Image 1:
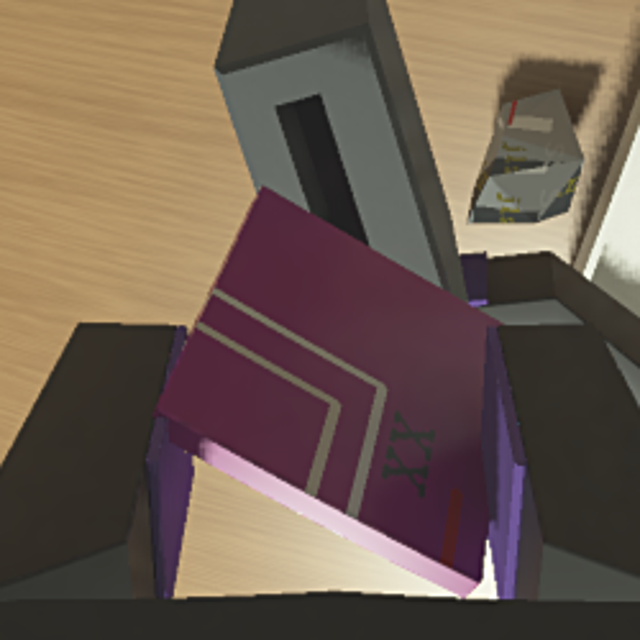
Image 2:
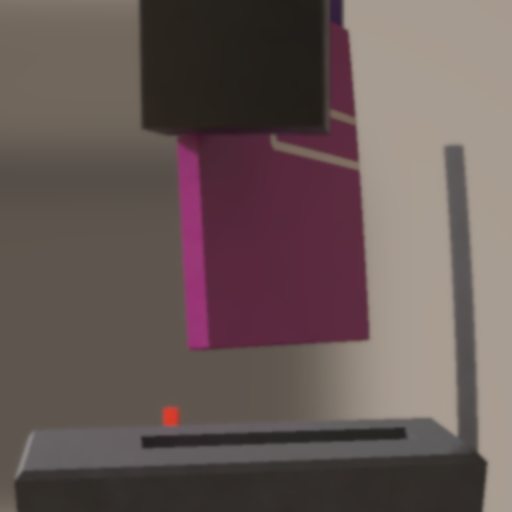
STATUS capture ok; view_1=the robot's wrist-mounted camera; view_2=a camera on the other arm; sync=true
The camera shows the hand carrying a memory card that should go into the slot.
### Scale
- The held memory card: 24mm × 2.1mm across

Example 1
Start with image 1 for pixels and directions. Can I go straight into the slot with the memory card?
Not yet. Tilt the memory card's rear end 9° right and 4° towards the camera, pivoting on its leading end. Turn it 43° clockwise, as seen from its rear end. Move the memory card 3 mm left and 1 mm away from the camera. Then push it straight in.
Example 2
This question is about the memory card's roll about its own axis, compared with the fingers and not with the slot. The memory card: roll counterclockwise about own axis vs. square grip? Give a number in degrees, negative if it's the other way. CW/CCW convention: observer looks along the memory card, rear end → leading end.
-30
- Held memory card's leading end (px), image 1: (381, 265)
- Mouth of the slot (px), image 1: (340, 231)
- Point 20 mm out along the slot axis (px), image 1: (340, 336)
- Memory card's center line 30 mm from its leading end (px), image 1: (320, 491)
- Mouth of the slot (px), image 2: (280, 437)
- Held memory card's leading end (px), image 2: (290, 344)
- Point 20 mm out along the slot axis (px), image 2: (283, 222)
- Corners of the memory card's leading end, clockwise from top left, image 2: (188, 350), (352, 341), (370, 340), (208, 349)
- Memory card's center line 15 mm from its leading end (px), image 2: (280, 175)
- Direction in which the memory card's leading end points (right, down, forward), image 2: [0.05, 0.99, 0.12]
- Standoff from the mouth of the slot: 9 mm
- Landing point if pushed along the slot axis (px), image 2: (288, 448)
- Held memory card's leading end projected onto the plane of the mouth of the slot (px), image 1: (378, 220)
